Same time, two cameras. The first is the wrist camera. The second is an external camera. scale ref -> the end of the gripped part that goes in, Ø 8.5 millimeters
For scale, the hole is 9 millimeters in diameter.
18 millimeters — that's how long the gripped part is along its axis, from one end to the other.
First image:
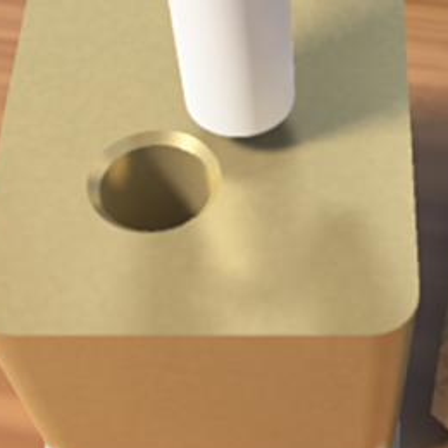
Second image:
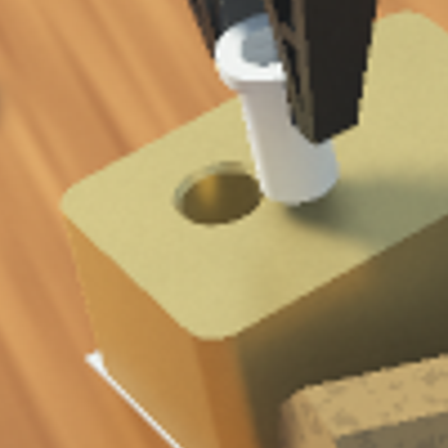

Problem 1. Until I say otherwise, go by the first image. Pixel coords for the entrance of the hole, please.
(154, 180)
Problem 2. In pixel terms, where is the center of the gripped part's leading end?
(240, 95)
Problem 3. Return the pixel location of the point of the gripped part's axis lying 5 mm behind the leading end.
(234, 42)
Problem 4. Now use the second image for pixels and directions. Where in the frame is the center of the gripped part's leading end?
(299, 177)
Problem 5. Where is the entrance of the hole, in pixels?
(221, 193)
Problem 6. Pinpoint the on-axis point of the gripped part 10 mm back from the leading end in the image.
(282, 103)
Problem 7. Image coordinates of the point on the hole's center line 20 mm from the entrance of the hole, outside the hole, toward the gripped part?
(186, 46)
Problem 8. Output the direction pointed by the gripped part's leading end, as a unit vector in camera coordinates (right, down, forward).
[0.18, 0.79, 0.58]
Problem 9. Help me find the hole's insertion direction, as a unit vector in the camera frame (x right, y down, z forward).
[0.17, 0.79, 0.59]
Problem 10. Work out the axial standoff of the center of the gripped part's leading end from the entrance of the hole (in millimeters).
2.5
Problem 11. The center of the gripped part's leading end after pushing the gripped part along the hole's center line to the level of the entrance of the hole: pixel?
(303, 195)
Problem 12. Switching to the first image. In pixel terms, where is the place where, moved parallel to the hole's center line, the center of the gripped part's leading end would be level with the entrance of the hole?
(242, 120)
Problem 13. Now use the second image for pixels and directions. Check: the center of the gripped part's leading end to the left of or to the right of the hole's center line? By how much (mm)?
8.5 mm right
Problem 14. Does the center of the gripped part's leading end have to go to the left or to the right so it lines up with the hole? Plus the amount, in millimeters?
8.5 mm left
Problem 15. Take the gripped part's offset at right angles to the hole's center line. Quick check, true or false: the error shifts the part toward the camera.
True
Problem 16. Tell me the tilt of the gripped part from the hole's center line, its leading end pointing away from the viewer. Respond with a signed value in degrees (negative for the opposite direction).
0
